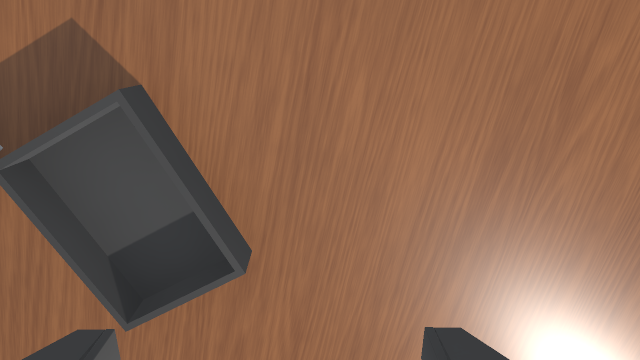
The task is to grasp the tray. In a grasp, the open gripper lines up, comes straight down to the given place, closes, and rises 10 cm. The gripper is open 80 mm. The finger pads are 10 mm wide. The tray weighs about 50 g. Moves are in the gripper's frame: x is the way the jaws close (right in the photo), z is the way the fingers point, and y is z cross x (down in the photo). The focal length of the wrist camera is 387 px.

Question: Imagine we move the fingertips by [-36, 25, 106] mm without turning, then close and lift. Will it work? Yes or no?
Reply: Yes

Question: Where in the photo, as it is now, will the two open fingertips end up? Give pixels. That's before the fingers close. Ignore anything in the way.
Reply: [149, 240] and [298, 240]
